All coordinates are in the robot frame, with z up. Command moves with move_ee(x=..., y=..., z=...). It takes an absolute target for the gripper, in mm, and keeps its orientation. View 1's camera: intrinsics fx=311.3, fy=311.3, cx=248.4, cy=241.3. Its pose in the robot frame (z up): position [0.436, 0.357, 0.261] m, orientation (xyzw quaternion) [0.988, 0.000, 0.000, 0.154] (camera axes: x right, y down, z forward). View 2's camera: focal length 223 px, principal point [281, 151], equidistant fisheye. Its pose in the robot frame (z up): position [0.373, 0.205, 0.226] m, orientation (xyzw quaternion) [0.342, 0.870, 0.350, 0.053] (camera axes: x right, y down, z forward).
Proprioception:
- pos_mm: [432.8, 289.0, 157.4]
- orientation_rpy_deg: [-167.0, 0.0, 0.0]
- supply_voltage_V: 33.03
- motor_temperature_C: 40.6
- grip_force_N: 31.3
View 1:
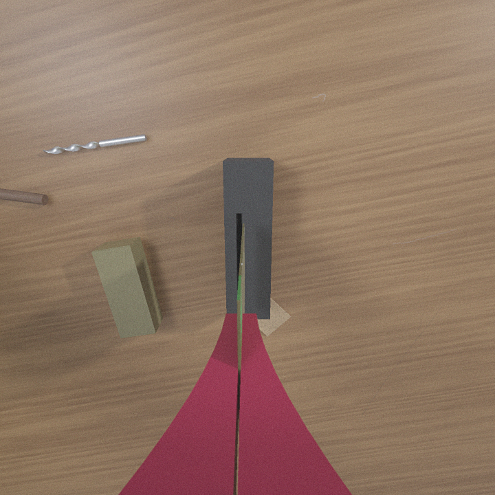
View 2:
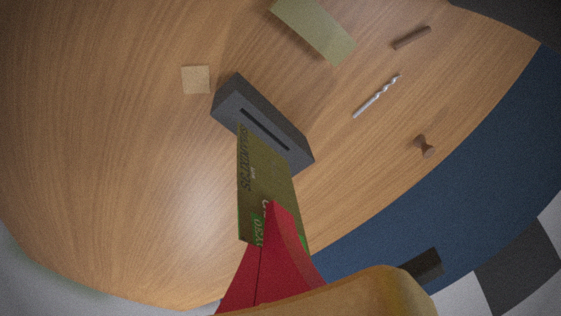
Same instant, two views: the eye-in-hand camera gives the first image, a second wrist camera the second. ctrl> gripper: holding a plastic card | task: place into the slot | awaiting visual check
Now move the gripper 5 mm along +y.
move_ee(x=432.8, y=294.0, z=157.4)
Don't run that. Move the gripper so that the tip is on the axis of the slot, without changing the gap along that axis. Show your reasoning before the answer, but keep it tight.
Now at [432.8, 289.0, 157.4]
Move by [-2.9, 1.2, 0.0]
x: 432.8 - 2.9 = 429.9
y: 289.0 + 1.2 = 290.2
z: 157.4 + 0.0 = 157.4
Final answer: move_ee(x=429.9, y=290.2, z=157.4)
